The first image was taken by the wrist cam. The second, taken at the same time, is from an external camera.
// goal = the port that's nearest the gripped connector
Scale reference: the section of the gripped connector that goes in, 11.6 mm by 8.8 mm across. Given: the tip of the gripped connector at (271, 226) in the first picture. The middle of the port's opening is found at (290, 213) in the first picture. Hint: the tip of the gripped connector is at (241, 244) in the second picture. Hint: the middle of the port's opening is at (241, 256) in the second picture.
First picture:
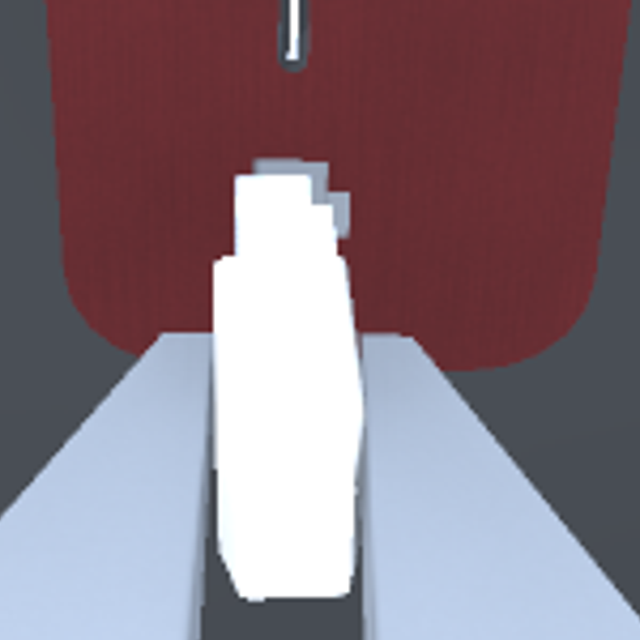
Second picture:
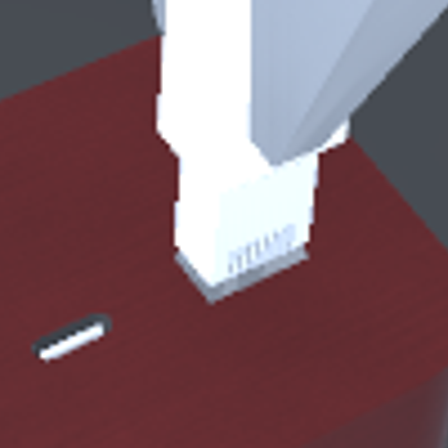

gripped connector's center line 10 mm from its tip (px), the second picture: (248, 171)
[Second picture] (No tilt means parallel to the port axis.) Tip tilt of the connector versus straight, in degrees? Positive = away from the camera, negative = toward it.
-4°
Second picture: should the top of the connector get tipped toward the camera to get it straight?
yes
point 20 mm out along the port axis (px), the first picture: (287, 341)
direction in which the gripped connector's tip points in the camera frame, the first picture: [-0.07, -0.57, 0.82]
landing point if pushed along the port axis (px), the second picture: (237, 274)
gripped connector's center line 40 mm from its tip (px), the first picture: (294, 531)
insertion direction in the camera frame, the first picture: [0.00, -0.56, 0.83]
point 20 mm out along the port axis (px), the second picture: (260, 121)
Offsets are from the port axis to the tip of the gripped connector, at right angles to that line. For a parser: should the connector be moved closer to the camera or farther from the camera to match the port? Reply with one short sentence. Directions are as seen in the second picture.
It should be moved farther from the camera.
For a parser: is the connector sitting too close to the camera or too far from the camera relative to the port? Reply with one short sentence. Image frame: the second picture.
It is too close to the camera.
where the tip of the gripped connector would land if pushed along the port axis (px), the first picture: (272, 198)
